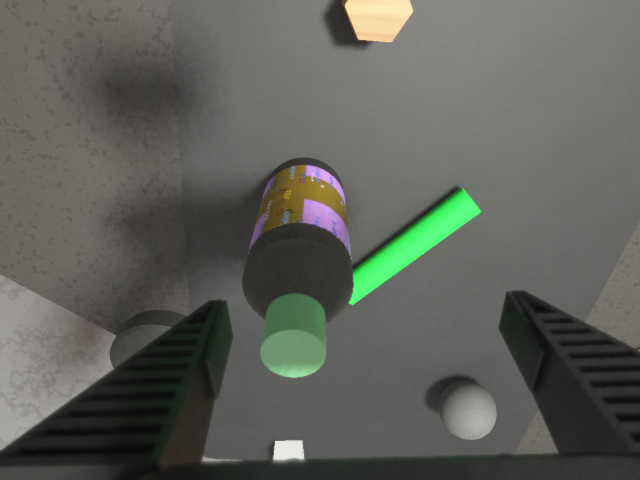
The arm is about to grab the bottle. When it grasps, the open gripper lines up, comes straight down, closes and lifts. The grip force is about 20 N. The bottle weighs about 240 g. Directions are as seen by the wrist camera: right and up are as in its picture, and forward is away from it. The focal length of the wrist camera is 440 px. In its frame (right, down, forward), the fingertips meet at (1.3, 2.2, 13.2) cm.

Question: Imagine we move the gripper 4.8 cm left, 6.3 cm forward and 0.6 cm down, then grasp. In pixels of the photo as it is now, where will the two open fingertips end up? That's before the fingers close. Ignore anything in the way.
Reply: (150, 305) and (333, 300)

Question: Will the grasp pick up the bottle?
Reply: No
